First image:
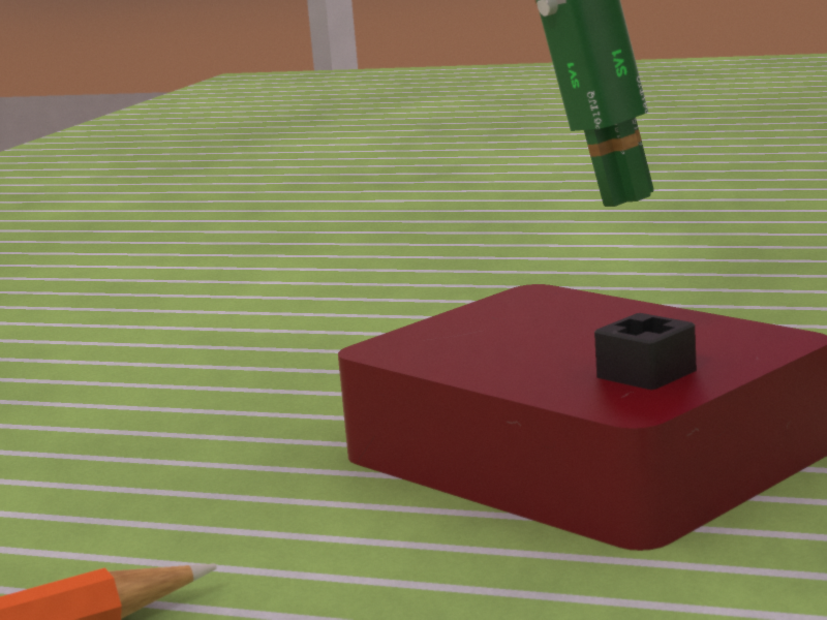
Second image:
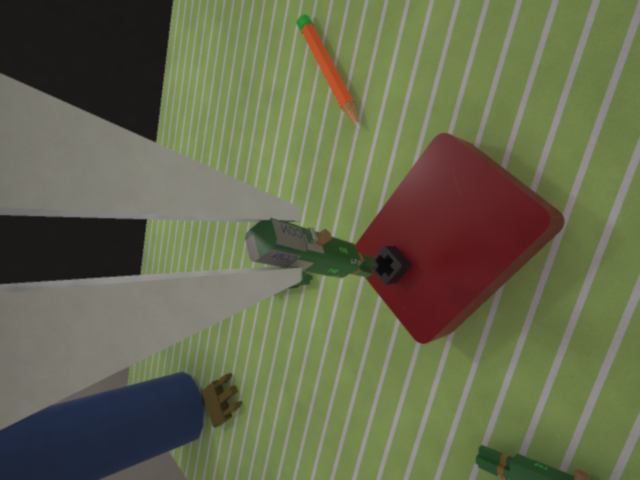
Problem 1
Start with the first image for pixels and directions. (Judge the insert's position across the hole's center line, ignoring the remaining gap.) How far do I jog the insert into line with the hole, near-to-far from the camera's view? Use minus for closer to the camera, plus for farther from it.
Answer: -6.1 mm
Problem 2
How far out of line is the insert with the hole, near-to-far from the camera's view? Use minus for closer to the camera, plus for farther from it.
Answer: +6.1 mm
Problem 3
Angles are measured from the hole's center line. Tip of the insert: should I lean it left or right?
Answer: Left.
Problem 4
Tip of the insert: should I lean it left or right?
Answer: Left.
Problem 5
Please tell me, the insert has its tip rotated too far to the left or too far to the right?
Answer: Too far to the right.
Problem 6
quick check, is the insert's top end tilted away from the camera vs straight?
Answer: yes
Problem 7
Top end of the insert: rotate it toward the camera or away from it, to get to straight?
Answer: Toward
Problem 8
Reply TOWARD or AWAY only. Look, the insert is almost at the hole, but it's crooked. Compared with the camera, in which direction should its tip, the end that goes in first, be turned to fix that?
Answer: AWAY
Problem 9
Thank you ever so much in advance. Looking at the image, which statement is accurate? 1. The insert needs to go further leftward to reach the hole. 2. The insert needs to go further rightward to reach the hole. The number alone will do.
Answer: 2
